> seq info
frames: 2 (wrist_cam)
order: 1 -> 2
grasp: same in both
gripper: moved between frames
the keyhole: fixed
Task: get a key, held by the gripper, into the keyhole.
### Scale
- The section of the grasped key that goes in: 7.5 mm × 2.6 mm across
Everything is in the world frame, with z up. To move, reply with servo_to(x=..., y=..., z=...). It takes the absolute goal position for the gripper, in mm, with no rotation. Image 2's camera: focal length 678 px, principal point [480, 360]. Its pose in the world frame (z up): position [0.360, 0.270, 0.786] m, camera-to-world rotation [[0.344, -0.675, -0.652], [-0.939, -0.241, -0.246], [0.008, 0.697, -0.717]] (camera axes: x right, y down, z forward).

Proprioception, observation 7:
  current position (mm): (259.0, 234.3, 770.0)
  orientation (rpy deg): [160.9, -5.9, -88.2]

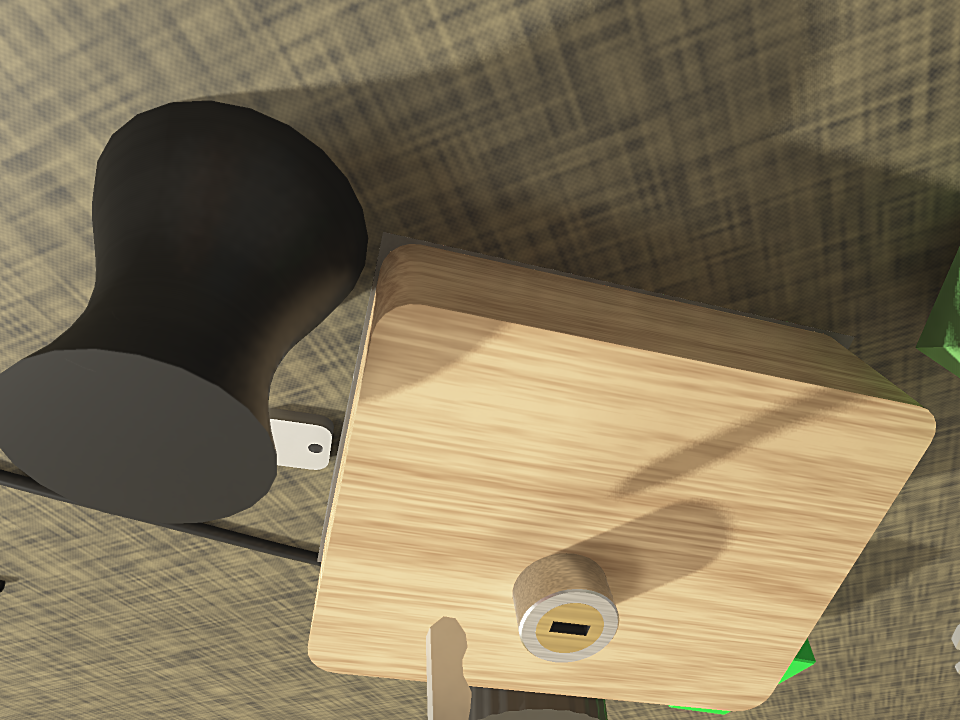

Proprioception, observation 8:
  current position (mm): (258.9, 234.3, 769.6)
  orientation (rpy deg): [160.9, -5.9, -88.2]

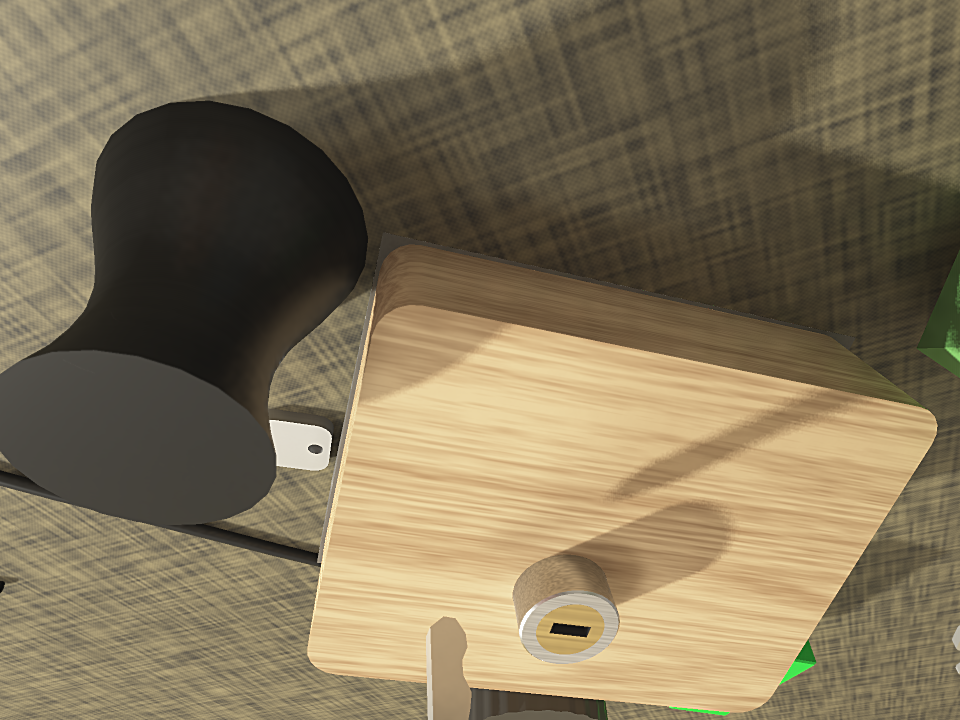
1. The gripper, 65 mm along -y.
servo_to(x=258.9, y=169.3, z=769.6)
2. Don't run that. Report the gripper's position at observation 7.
(259.0, 234.3, 770.0)
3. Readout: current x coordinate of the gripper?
258.9 mm
